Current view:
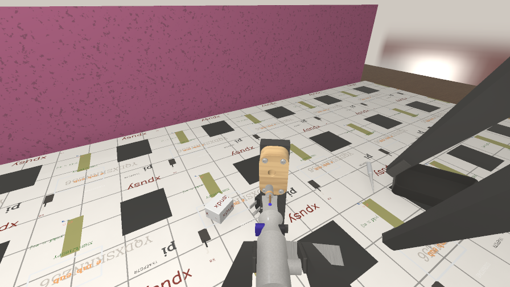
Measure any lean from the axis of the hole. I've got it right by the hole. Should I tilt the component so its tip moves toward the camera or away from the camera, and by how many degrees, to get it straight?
Tip toward the camera, 7°
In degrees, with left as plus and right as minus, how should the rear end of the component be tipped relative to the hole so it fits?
+5°
